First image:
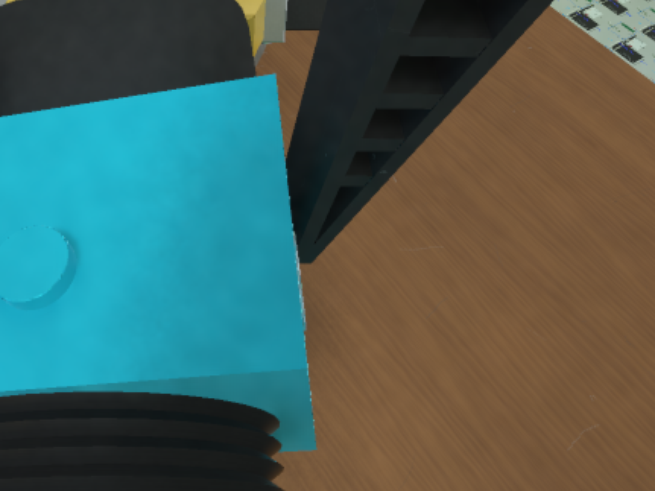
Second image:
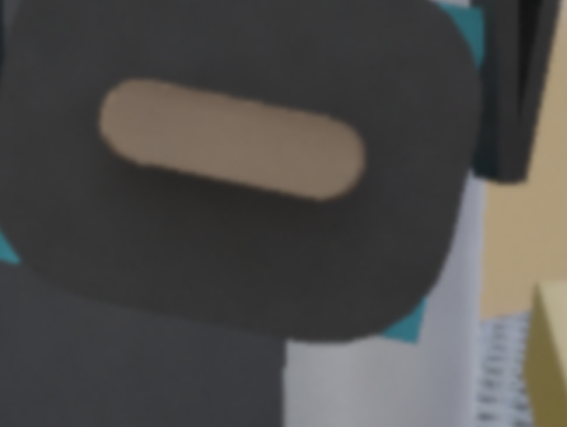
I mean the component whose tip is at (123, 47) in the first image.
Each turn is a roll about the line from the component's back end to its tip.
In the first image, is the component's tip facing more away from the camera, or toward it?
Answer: Away
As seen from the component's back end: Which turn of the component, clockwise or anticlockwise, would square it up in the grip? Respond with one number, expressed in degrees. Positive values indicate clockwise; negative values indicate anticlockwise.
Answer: +13
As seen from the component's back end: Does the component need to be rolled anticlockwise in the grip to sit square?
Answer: No
